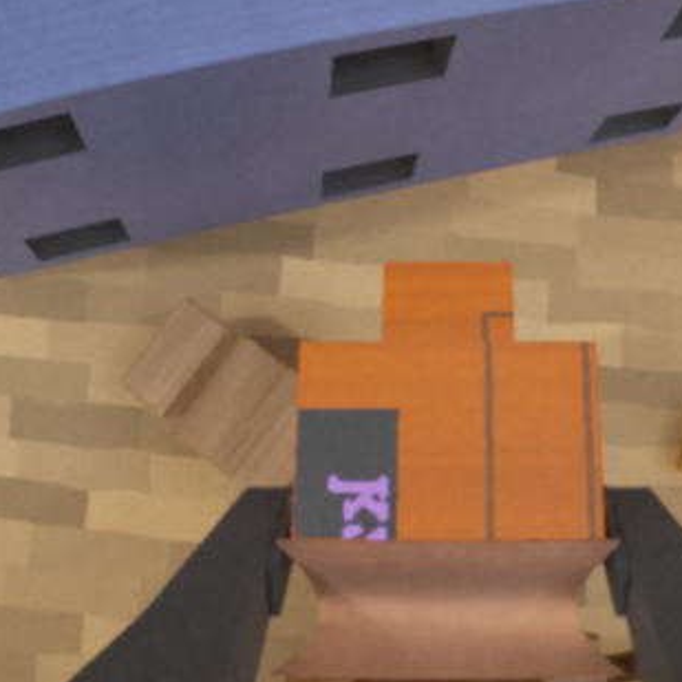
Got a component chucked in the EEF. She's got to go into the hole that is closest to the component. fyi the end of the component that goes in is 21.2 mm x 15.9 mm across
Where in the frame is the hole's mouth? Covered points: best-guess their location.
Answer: (391, 66)
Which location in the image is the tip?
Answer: (448, 279)
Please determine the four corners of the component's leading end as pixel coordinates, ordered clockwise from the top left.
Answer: (386, 261), (509, 261), (504, 295), (391, 295)
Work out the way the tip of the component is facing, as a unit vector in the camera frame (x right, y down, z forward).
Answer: [0.00, -0.93, 0.38]
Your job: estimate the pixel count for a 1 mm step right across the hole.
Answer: 5.6
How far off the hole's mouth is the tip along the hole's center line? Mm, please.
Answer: 39.4 mm
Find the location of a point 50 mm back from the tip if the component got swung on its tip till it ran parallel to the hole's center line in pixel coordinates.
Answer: (527, 564)
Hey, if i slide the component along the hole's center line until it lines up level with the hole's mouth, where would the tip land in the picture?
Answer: (391, 75)
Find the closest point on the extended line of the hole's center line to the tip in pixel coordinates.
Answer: (449, 273)
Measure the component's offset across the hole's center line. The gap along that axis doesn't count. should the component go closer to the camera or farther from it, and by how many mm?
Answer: closer to the camera, 3.8 mm
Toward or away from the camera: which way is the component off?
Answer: Away from the camera
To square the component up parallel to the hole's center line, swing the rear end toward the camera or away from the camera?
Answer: away
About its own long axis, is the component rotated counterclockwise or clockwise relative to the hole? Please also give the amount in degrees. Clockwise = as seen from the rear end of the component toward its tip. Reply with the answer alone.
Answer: counterclockwise, 7°
